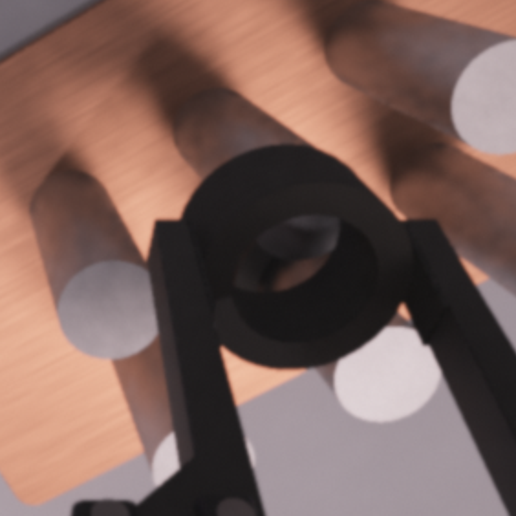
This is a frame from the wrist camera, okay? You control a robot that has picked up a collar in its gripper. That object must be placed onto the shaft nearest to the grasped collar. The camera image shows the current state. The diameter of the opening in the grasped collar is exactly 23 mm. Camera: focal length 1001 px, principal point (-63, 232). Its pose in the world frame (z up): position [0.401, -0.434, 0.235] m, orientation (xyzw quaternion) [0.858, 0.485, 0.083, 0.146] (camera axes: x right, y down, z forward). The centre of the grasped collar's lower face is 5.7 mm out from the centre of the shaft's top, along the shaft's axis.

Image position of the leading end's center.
(272, 234)
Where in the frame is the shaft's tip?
(303, 208)
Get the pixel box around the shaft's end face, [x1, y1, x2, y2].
[247, 155, 359, 260]
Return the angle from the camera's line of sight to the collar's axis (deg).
31°
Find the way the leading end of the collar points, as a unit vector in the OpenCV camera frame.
[0.00, -0.43, 0.90]
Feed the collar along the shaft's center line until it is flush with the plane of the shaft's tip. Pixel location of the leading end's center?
(262, 223)
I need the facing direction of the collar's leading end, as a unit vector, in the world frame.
[-0.09, 0.06, -0.99]
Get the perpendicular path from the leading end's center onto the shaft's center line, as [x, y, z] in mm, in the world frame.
[1.2, 7.5, 0.0]
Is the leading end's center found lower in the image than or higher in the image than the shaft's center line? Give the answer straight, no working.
lower
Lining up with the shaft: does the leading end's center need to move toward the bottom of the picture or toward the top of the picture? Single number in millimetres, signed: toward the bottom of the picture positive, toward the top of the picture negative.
-2.8
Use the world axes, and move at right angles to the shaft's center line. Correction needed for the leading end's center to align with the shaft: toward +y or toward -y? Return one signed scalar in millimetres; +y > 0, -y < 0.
7.5
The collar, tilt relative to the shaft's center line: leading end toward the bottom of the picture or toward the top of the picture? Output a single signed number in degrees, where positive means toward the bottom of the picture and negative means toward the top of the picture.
-6
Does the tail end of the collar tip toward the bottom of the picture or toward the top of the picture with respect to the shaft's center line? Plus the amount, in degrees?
down, 6°
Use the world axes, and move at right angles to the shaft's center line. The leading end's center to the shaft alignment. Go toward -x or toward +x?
+x
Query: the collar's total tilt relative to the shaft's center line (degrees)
6°
